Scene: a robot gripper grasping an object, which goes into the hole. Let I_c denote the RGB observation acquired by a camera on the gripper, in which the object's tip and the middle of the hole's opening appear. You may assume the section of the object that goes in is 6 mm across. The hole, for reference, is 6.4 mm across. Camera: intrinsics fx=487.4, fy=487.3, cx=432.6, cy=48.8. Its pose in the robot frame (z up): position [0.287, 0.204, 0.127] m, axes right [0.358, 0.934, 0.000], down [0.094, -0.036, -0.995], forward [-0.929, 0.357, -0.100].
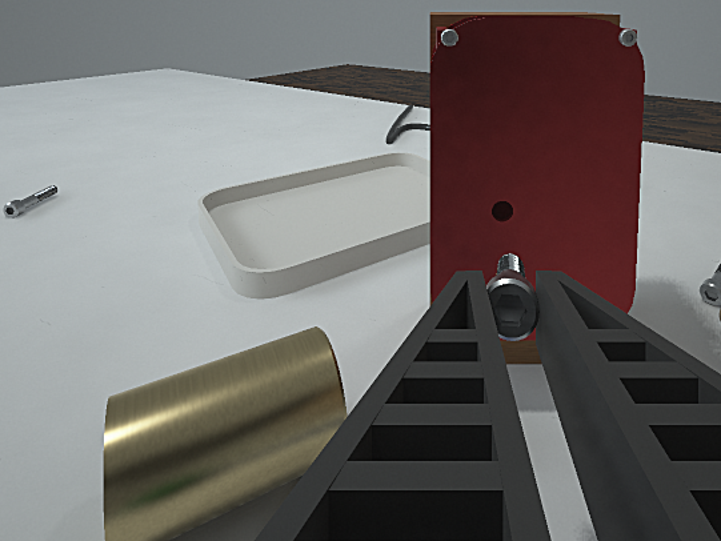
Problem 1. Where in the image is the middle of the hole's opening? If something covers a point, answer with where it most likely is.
[502, 211]
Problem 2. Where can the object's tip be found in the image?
[510, 267]
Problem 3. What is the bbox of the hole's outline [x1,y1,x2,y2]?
[491, 201, 513, 221]
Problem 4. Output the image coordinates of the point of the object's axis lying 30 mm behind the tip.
[510, 306]
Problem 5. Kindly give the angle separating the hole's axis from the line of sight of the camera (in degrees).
25.3°
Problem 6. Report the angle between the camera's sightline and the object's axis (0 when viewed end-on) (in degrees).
11.4°
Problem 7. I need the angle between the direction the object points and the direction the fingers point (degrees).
15.4°
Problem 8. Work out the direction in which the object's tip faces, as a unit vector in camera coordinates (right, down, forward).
[0.16, 0.22, 0.96]
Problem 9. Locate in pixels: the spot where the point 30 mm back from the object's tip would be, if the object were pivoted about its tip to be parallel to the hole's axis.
[539, 367]
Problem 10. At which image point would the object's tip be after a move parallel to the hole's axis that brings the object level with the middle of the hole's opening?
[492, 205]
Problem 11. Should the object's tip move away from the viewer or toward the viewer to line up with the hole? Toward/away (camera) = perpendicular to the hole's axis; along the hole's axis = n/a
away
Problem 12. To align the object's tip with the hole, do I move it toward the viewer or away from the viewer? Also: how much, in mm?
away, 2.7 mm
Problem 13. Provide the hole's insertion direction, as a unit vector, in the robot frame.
[-0.93, 0.36, 0.00]
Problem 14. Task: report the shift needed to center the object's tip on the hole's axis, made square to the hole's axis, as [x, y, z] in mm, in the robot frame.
[1.0, 2.7, -1.9]
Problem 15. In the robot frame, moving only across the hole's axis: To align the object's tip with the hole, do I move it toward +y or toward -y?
+y
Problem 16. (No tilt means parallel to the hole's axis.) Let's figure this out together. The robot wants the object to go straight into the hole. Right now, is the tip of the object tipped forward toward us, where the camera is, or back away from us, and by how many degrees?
Back away from us, 20.1 degrees.
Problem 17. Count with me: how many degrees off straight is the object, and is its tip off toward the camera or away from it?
20.1 degrees, away from the camera.
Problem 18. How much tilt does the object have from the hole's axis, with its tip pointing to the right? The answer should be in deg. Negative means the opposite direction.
3.2
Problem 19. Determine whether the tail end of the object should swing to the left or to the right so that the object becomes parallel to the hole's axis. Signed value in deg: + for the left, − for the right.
-3.2
